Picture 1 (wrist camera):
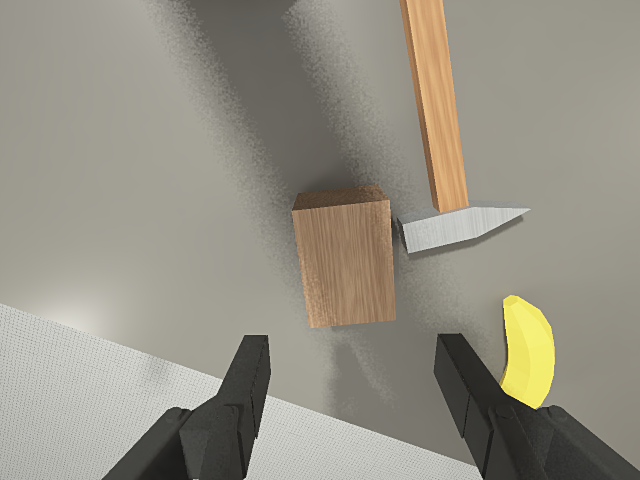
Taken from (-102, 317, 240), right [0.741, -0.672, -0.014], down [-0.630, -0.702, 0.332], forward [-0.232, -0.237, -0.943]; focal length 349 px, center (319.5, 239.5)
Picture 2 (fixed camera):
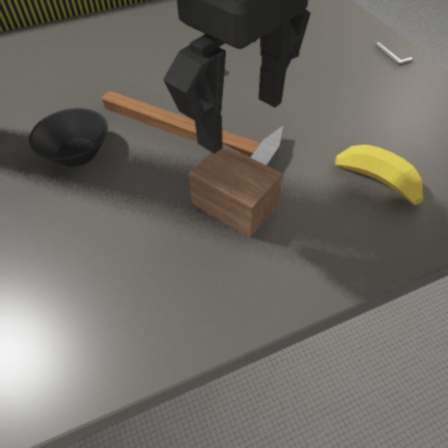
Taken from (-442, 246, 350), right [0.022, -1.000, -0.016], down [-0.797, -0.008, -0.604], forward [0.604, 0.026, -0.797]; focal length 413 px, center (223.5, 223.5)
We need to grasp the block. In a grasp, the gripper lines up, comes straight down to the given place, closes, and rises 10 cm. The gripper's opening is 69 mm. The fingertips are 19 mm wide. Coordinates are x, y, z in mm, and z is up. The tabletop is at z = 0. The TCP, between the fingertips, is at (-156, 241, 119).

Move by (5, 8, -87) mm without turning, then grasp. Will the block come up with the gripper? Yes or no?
Yes

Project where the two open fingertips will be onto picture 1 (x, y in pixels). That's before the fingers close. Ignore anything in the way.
(286, 255) and (393, 254)

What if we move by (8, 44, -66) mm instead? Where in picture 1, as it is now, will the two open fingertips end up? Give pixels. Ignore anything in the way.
(242, 222) and (365, 220)

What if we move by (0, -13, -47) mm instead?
(299, 314) and (424, 313)

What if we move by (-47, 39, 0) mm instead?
(125, 358) and (288, 357)

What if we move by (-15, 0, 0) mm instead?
(245, 373) and (407, 372)

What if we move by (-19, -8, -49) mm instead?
(269, 326) and (390, 325)

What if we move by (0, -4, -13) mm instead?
(279, 341) and (431, 339)

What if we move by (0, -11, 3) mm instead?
(287, 376) and (454, 375)

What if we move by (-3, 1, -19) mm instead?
(270, 331) and (417, 329)
